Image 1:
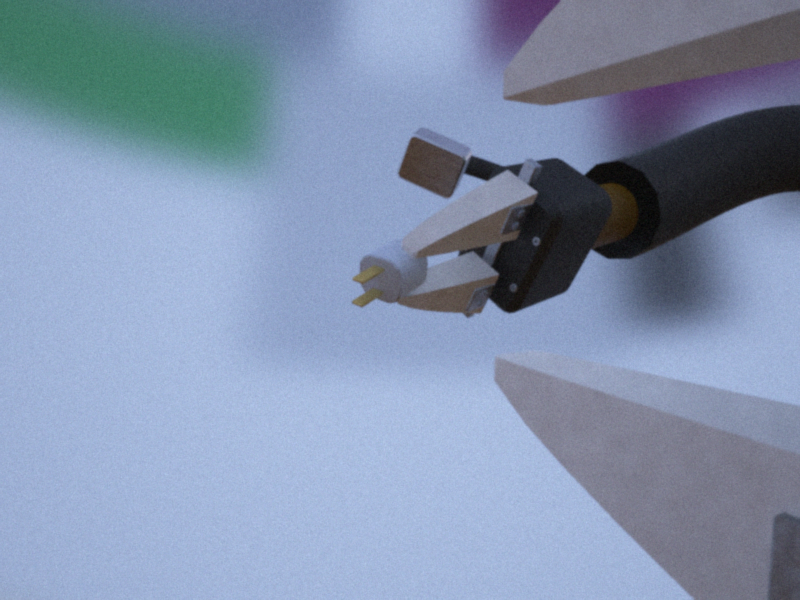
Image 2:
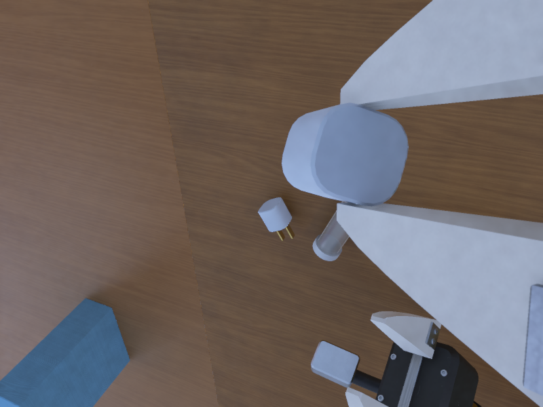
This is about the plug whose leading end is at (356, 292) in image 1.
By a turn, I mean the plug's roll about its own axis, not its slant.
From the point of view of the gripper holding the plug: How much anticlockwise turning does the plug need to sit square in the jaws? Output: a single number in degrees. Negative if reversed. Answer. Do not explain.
16

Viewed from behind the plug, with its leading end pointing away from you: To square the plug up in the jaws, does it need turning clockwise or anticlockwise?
Anticlockwise

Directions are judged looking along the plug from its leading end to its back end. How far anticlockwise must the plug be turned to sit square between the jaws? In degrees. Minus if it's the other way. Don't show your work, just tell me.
-16
